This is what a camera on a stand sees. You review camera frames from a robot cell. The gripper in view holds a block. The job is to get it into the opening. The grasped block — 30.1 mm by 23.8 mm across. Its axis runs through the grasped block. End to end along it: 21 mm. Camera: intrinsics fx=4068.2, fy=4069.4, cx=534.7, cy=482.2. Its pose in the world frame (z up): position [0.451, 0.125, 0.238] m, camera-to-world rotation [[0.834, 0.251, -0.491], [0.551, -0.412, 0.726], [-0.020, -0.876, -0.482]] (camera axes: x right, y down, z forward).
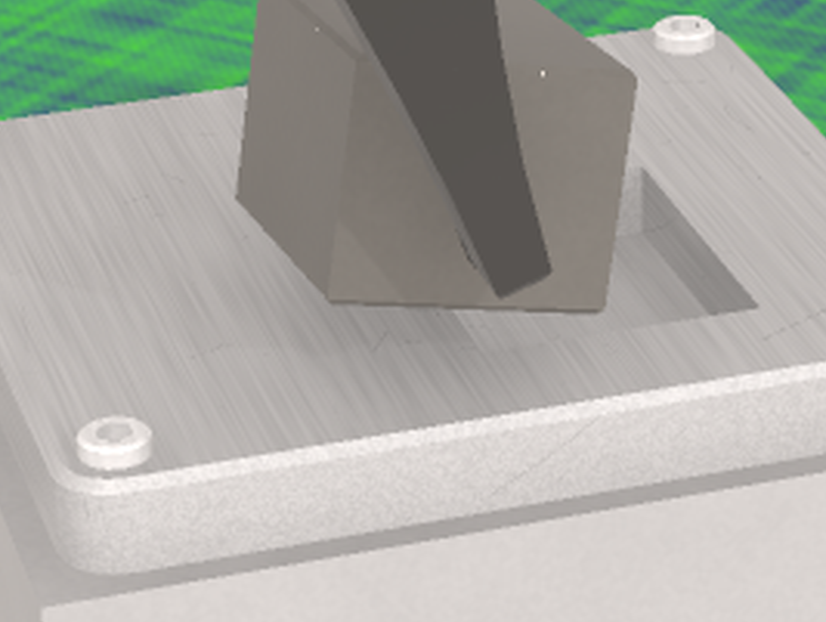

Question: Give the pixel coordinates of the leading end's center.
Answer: (414, 258)

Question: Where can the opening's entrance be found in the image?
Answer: (565, 255)

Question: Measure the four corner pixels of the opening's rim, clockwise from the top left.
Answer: (380, 205), (641, 165), (760, 307), (481, 353)

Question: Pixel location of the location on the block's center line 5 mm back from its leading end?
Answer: (421, 201)

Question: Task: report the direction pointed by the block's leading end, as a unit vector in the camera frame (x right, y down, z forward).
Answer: [-0.13, 0.94, 0.31]

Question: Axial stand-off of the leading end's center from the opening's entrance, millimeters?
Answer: 6.2 mm

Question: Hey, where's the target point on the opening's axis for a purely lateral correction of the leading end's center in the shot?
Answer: (564, 190)

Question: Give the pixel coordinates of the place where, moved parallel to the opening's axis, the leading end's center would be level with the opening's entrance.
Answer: (416, 324)

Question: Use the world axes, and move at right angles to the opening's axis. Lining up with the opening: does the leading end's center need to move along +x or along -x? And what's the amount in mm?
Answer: 3.4 mm +x

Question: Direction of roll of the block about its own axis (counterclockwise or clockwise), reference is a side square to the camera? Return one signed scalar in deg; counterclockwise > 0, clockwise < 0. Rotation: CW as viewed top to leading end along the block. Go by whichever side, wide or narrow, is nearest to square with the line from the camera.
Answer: 18

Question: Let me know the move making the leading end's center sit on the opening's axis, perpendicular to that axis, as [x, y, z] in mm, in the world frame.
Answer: [3.4, 18.0, 0.0]

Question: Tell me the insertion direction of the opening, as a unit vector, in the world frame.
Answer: [0.00, 0.00, -1.00]

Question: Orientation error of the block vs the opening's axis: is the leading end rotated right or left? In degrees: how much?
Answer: 9 degrees left

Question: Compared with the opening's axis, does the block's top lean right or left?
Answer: right

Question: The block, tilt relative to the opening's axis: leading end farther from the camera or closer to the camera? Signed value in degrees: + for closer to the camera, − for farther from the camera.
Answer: 11

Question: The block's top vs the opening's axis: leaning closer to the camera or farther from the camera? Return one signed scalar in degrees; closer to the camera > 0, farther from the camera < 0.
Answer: -11

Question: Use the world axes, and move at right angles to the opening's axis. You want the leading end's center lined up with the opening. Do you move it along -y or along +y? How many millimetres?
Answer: 18.0 mm +y

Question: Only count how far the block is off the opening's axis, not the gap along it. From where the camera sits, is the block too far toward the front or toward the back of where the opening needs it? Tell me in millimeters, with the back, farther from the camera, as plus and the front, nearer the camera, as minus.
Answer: -12.9 mm

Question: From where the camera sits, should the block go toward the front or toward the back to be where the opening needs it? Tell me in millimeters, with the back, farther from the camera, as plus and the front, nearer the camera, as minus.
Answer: +12.9 mm

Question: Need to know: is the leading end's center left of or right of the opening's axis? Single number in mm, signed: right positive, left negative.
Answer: -13.0

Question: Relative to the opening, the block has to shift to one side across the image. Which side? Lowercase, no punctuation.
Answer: right
